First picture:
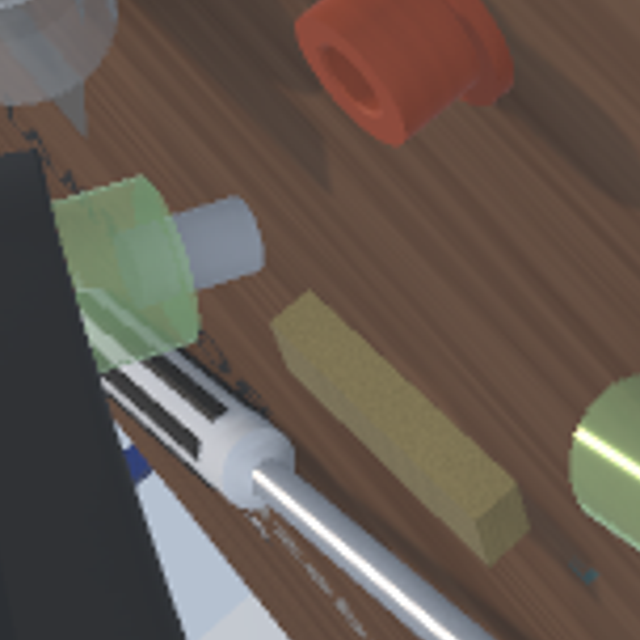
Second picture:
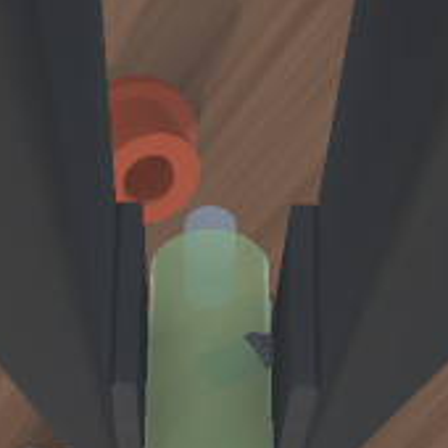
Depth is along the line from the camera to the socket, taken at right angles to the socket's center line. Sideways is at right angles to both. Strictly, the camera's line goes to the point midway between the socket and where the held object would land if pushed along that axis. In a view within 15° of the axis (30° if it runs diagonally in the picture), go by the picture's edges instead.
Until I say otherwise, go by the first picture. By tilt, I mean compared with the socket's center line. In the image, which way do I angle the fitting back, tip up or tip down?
Tip up
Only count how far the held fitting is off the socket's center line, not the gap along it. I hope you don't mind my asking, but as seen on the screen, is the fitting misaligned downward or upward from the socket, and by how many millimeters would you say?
Downward, 4 mm
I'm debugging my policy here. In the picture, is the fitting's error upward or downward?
Downward
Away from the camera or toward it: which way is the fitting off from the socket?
toward
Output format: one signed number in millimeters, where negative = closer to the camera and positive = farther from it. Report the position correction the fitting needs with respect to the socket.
1
